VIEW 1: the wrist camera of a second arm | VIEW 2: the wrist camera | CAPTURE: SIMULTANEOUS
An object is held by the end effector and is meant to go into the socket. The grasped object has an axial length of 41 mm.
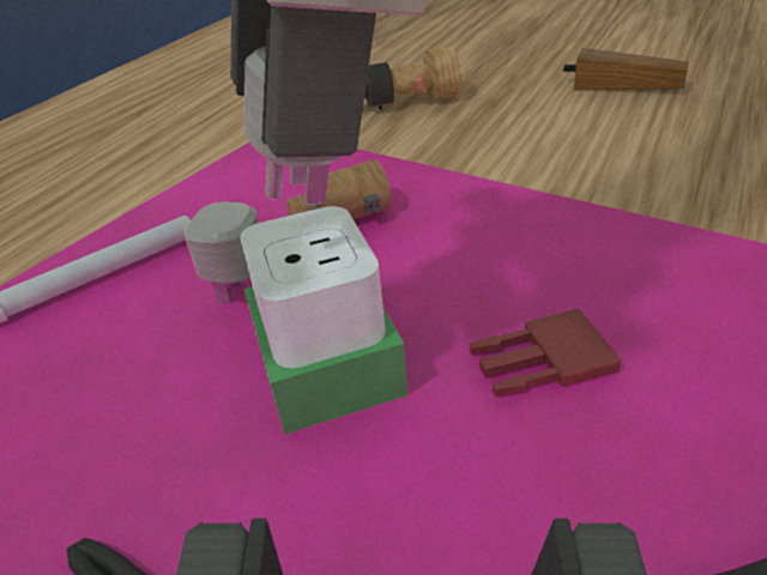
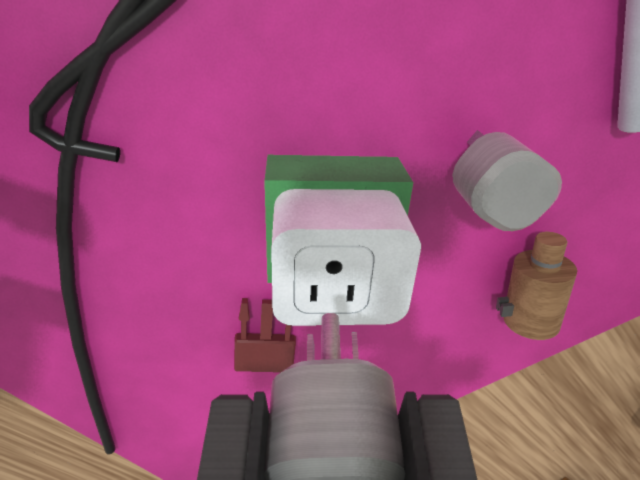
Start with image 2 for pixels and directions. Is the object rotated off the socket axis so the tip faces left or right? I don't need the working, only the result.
Right
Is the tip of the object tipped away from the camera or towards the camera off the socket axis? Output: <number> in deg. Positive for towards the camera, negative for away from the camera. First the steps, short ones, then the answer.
If it were straight, the object would be seen about 44° from end-on
It's seen about 57° from end-on
Its tail end leans 57 - 44 = 13° away from the camera, so its tip points towards the camera
So: 13
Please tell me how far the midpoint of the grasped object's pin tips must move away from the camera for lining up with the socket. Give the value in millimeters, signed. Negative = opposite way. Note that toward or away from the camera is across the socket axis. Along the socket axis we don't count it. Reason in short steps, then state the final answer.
Image 2: tip at (331, 328), socket at (333, 281)
Image 1: tip at (291, 194), socket at (309, 254)
Let g be the gap along the axis, d the offset away from image 2's camera, and s the offset to the right in image 2
s ≈ -2.4 mm
In image 2 it looks 13.0 mm out along the axis: 0.61 g + 0.79 d + 0.01 s = 13.0
In image 1 it looks -2.2 mm across the axis (right is positive): 0.96 d - 0.29 s = -2.2
Solving: g = 25.3 mm, d = -3.0 mm
So: 3.0
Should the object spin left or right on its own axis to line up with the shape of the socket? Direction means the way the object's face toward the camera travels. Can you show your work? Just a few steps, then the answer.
Across its tip, its midline runs from (306, 329) to (356, 327)
Matched to the socket, that would run from (306, 327) to (356, 328)
So it's rolled about 7° left
So: Right
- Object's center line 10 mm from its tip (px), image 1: (293, 165)
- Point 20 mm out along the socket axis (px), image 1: (300, 203)
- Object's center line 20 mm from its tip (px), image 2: (333, 396)
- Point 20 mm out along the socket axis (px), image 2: (339, 322)
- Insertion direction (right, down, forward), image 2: [-0.06, -0.53, 0.85]
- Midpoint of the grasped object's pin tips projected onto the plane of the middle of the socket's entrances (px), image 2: (325, 275)
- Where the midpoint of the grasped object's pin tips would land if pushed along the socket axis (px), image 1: (304, 260)
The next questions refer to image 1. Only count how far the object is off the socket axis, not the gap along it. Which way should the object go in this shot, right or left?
It should go right.
